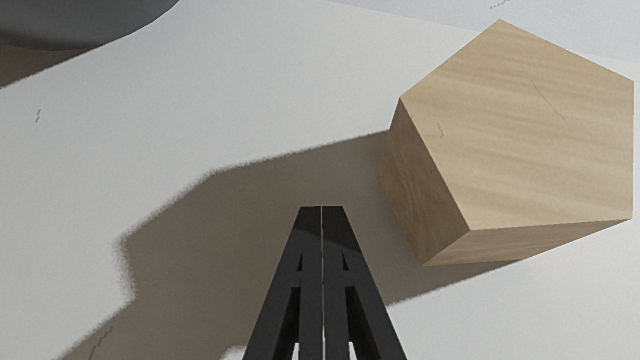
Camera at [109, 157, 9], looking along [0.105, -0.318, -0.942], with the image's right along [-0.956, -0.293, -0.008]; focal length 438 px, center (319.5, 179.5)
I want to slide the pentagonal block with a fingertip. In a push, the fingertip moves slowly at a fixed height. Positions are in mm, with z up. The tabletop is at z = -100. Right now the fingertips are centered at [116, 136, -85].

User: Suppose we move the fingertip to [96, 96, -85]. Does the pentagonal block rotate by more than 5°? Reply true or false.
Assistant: true
